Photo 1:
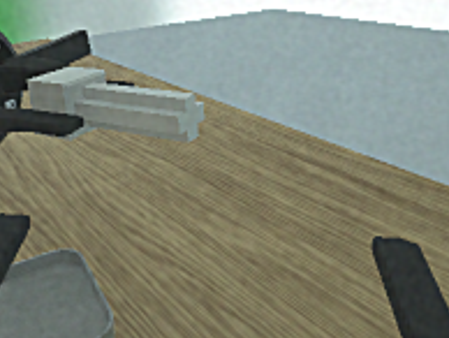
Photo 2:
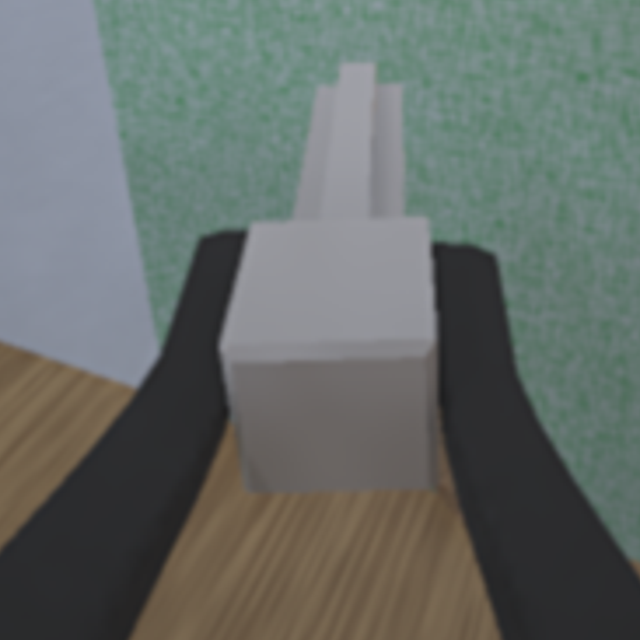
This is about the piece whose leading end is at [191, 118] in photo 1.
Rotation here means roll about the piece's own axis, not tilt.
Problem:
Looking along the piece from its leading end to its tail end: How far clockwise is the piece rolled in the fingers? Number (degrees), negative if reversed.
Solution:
6.7
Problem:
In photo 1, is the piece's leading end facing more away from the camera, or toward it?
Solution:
Toward
